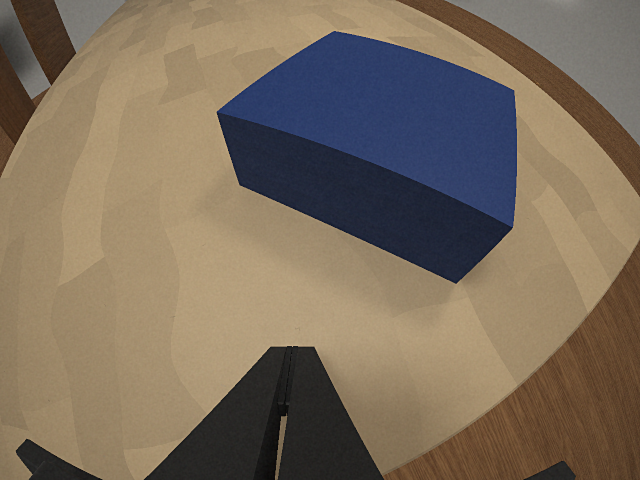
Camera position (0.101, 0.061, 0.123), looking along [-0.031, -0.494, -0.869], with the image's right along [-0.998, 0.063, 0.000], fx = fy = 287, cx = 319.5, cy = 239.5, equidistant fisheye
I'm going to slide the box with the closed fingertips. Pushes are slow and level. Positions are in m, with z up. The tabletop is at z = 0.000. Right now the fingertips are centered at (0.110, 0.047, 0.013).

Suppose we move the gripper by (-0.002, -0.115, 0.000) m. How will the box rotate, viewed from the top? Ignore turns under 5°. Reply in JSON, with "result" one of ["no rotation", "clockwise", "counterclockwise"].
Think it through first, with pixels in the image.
The push goes from (292, 351) to (292, 140).
In the image, it goes mostly up.
The center of mass is at (389, 125). Projected to the push's height, it's at (385, 143).
The push's line passes left of the center of mass.
Pushing up, left of the center of mass, turns it clockwise.
Answer: {"result": "clockwise"}

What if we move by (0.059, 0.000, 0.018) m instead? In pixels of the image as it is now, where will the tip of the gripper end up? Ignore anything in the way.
(131, 339)
